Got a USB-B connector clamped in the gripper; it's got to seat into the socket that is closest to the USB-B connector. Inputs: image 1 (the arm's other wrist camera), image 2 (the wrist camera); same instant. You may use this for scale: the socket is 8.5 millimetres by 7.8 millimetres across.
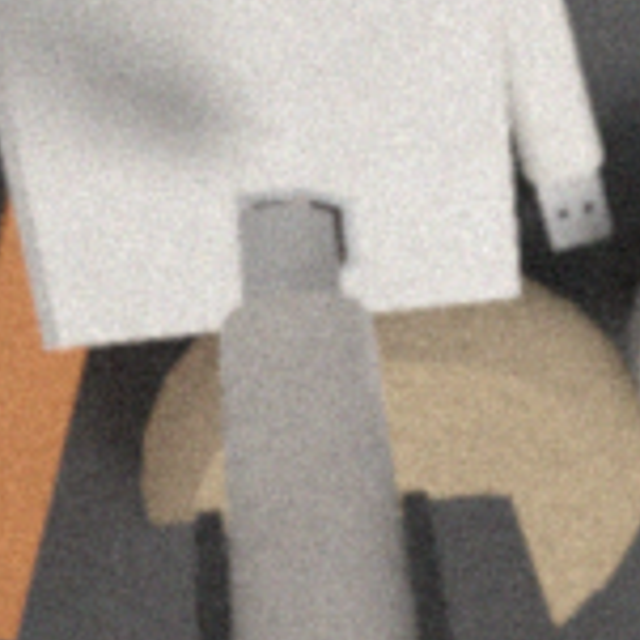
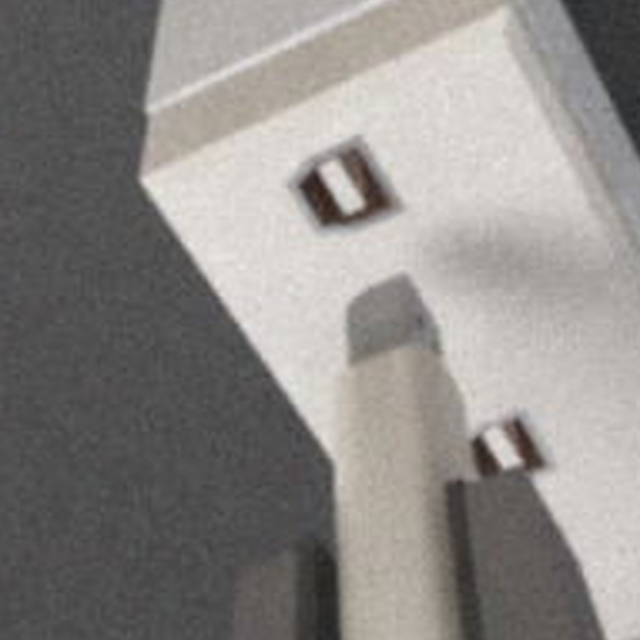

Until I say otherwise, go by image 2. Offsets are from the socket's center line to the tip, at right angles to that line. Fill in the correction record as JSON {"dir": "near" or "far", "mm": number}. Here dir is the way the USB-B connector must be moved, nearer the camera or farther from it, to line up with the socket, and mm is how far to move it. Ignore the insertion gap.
{"dir": "near", "mm": 7}
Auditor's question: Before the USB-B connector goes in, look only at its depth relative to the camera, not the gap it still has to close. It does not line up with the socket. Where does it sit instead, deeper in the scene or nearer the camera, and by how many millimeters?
Deeper in the scene, 7 mm
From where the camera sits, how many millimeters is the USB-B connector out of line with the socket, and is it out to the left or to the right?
4 mm, to the right
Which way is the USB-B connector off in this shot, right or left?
It's off to the right.
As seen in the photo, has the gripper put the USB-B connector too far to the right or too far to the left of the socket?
It has put it too far to the right.
